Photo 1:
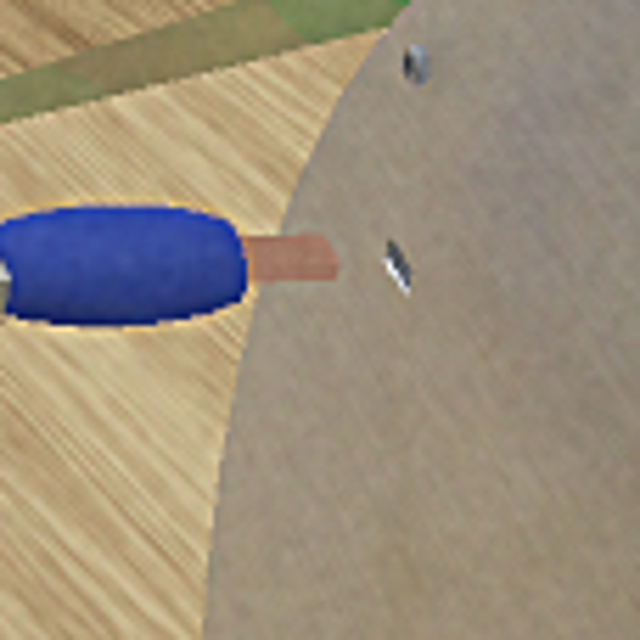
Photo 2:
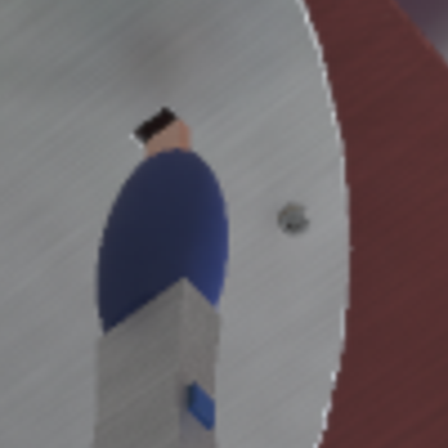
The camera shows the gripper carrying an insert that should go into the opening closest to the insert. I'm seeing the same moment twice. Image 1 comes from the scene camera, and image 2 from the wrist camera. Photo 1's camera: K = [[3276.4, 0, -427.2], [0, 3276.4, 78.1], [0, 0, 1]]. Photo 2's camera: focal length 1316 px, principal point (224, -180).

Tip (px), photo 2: (169, 135)
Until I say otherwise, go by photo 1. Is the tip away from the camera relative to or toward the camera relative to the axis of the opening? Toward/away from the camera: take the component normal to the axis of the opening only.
Away
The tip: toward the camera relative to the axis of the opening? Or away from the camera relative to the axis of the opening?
Away
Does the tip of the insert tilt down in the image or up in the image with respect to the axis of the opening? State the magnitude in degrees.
0.0°
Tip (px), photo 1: (330, 256)
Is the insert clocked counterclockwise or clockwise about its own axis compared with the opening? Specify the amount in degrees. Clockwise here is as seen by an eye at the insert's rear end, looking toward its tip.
Can't tell exactly from this view: probably between 7.0° clockwise and 21.0° counterclockwise. A closer look or another angle would help.
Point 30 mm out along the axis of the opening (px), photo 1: (139, 275)
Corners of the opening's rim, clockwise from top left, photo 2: (132, 133), (166, 107), (179, 122), (145, 147)
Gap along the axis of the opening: 7 mm
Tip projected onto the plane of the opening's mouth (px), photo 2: (170, 110)
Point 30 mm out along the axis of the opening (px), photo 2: (146, 259)
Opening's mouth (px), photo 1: (398, 265)
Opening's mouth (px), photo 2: (156, 127)
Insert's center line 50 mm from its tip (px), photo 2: (154, 404)
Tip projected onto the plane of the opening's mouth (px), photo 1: (386, 253)
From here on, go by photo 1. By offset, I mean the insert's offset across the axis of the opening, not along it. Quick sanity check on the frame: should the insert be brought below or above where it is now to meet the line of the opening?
Below
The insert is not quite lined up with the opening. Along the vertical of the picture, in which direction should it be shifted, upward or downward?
Downward
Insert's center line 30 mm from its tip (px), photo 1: (71, 266)
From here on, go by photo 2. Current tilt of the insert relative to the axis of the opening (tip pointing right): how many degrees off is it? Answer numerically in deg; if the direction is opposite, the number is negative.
0.0
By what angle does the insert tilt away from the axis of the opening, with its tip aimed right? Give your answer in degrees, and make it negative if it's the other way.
0.0
